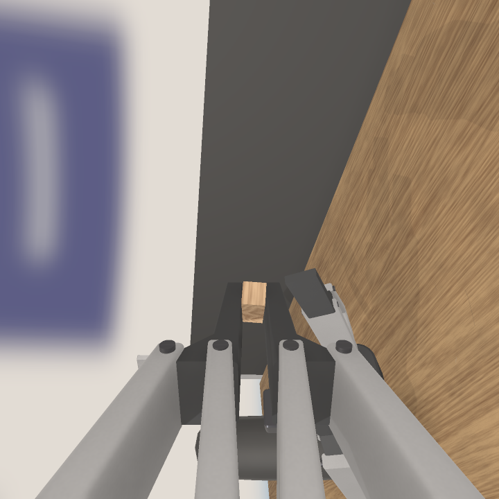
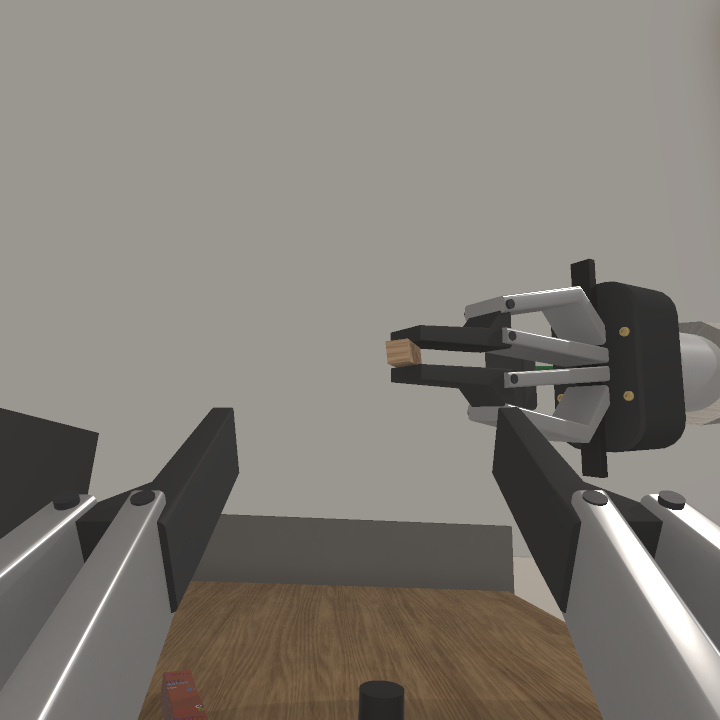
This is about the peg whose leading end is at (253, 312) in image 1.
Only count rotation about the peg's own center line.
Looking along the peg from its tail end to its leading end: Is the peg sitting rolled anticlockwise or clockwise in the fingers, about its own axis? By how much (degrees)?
clockwise, 4°
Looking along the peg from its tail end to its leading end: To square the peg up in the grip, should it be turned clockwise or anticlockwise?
anticlockwise
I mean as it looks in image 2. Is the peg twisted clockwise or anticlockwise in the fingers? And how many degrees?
anticlockwise, 4°
